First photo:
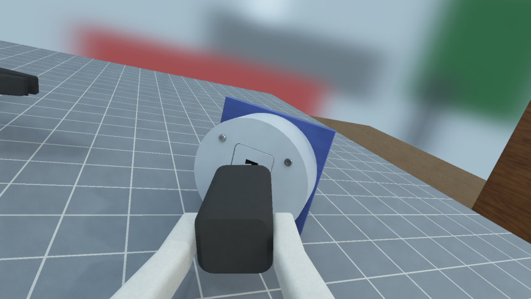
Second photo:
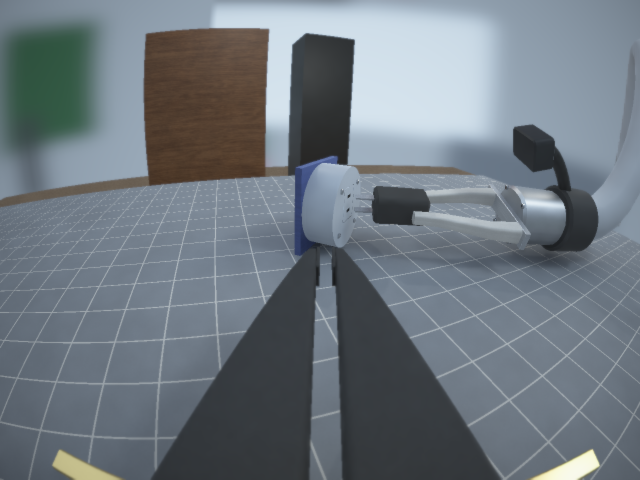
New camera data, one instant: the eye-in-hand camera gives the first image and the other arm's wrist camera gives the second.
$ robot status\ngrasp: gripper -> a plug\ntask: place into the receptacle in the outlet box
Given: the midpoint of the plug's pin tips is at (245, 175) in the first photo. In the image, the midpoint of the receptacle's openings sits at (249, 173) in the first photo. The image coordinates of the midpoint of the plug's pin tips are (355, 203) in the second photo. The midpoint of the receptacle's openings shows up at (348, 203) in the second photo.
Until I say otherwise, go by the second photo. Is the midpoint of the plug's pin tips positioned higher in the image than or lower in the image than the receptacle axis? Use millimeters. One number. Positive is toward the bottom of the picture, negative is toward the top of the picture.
-1

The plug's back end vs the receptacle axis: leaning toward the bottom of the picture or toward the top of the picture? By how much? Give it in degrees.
Up, 7 deg

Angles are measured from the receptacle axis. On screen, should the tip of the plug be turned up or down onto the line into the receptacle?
up
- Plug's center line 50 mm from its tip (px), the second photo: (412, 206)
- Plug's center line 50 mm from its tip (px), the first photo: (237, 227)
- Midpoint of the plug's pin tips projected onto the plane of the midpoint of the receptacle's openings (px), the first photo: (249, 172)
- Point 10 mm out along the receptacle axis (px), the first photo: (241, 179)
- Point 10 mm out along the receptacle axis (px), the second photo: (359, 205)
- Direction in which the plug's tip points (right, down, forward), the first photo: [0.00, -0.31, 0.95]

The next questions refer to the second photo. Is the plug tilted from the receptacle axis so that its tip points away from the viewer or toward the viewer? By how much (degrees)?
Toward, 19 deg

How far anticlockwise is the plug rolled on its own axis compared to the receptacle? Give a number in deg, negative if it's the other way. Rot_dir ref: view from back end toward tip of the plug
+14

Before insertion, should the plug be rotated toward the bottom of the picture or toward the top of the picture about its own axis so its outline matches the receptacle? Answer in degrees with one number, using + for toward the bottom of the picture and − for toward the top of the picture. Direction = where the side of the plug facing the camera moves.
-14
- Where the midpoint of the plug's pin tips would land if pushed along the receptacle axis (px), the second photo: (348, 202)
